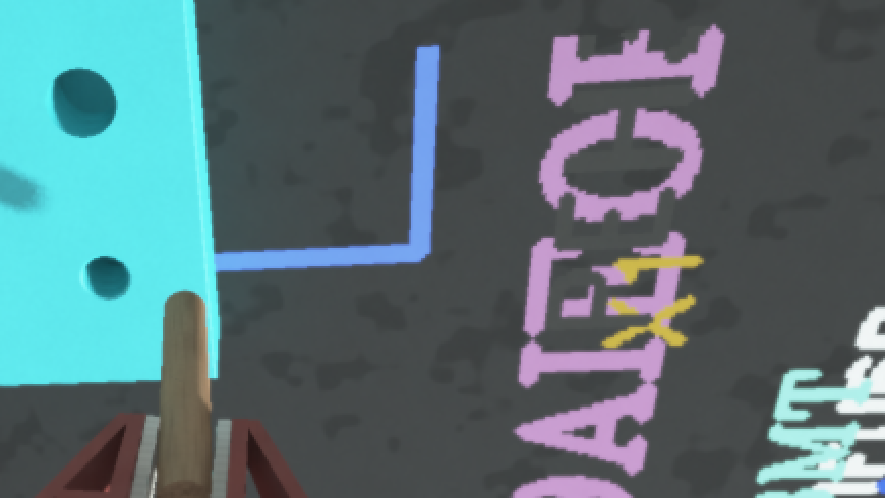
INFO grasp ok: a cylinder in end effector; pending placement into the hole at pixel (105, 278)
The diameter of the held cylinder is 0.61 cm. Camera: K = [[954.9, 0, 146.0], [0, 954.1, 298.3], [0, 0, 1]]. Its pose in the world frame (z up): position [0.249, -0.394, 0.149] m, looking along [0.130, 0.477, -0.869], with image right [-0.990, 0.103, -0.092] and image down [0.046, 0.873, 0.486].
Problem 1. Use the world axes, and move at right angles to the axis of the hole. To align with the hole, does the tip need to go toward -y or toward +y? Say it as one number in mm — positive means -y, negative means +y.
-1.5
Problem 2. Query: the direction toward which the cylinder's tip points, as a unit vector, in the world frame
[0.06, 0.02, -1.00]
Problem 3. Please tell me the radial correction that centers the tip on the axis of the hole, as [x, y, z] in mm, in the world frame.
[13.4, 1.5, 0.0]
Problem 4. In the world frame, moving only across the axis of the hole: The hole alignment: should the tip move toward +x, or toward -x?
+x
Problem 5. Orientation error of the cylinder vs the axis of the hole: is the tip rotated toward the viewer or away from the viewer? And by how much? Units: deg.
2 degrees away
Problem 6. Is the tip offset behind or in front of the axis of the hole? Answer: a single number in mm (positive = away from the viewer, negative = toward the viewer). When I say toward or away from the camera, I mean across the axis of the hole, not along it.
-5.1
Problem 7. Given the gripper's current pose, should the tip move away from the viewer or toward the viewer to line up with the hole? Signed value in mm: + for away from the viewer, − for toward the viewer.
5.1
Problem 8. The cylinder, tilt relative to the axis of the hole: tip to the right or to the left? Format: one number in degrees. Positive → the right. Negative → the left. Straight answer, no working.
-3
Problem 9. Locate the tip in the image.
[184, 308]
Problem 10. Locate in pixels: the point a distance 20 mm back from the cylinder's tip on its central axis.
[184, 385]
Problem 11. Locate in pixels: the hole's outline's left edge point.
[82, 273]
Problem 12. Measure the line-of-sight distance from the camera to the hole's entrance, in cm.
15.1 cm
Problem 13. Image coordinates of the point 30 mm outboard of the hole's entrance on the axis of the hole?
[76, 385]
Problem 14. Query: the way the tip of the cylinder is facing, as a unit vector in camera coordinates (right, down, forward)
[0.04, -0.47, 0.88]
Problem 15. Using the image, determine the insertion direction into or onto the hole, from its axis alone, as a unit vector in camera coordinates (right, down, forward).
[0.09, -0.49, 0.87]
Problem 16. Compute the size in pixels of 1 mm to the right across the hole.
6.3
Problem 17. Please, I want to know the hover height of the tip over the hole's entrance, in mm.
13.6
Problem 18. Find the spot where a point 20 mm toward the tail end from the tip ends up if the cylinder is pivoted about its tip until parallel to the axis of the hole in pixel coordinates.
[175, 388]
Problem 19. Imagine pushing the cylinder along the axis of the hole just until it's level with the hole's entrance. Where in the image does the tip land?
[189, 265]
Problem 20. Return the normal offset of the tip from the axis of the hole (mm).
13.5
